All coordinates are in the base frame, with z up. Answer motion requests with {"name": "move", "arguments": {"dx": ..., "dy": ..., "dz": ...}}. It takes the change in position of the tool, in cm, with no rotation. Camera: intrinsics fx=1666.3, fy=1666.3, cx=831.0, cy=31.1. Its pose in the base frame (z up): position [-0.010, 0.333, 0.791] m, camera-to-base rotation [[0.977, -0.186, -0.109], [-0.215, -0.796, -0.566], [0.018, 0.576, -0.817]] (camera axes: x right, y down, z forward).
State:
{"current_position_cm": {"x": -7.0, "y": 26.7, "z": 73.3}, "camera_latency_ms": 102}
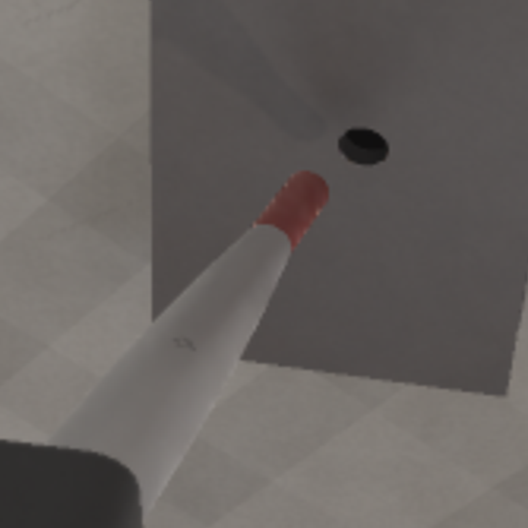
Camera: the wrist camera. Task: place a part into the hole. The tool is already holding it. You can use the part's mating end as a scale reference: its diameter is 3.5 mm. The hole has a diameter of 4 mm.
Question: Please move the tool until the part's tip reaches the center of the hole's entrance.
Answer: {"name": "move", "arguments": {"dx": 0.3, "dy": -0.1, "dz": -0.6}}
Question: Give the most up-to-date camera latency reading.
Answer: 102 ms
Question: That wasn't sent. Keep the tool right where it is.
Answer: {"name": "move", "arguments": {"dx": 0.0, "dy": 0.0, "dz": 0.0}}
